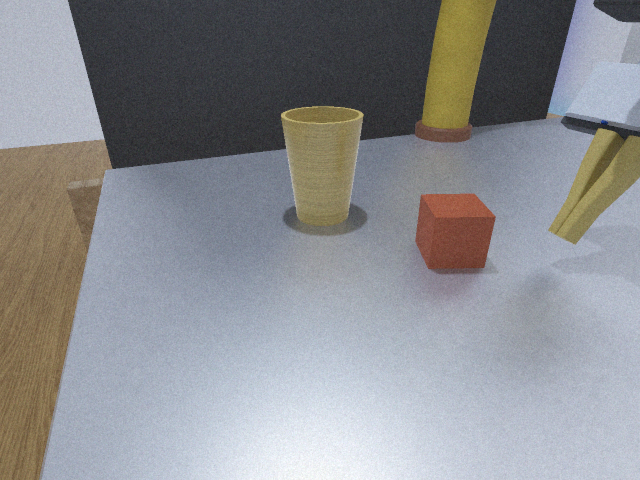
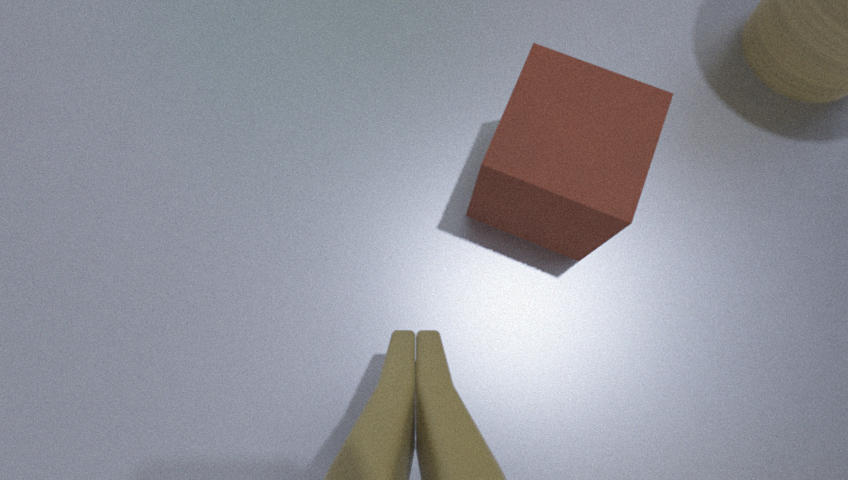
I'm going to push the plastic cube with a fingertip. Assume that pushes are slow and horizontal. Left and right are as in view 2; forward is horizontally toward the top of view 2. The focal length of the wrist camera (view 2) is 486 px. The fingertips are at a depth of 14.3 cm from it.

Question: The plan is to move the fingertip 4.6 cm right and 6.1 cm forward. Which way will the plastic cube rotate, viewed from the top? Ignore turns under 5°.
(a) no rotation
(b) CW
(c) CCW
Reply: a

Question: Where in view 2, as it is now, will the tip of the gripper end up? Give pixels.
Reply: (554, 172)

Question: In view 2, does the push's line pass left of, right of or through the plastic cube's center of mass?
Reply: Through it

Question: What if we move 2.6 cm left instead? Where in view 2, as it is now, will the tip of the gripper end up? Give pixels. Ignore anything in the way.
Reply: (328, 364)
